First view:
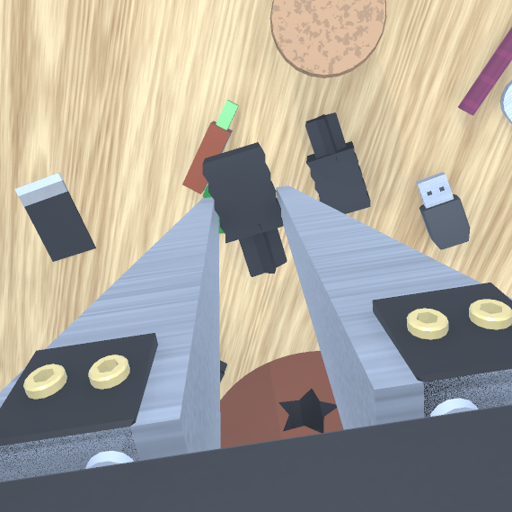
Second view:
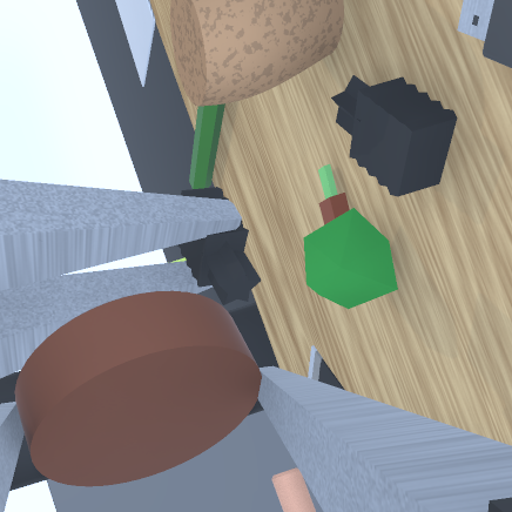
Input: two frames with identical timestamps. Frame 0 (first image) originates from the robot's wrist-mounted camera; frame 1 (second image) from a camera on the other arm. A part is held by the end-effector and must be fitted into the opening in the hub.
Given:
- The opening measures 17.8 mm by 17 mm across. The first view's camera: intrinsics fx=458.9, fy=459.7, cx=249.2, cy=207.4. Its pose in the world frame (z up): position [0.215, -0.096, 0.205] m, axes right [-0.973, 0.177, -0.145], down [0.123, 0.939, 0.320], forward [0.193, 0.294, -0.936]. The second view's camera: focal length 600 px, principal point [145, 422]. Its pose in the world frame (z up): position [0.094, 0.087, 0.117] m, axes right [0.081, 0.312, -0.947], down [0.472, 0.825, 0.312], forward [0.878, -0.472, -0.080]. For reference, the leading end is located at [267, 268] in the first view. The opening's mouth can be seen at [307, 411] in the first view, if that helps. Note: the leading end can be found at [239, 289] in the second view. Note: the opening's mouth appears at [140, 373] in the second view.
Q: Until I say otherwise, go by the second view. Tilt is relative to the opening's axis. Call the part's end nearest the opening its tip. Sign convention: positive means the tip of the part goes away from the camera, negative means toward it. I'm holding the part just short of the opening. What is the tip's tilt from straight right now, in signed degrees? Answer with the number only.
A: -7
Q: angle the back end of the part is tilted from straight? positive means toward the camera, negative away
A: -7°
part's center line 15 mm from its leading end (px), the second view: [222, 260]
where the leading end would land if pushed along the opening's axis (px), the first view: [278, 329]
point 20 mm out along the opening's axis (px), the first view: [296, 351]
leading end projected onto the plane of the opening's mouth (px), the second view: [273, 350]
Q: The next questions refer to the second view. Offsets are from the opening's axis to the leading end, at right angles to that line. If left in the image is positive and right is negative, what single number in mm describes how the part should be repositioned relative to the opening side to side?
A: +36.4 mm
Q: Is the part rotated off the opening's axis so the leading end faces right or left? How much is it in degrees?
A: 0 deg
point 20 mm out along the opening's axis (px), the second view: [117, 319]
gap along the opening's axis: 25.3 mm
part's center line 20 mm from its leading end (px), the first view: [250, 215]
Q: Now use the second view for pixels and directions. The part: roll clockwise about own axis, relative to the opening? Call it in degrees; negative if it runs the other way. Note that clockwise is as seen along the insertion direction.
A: 0
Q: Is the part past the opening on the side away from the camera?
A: Yes
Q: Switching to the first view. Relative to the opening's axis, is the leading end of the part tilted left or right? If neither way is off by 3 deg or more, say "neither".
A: right
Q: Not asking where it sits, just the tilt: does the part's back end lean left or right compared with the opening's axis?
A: left
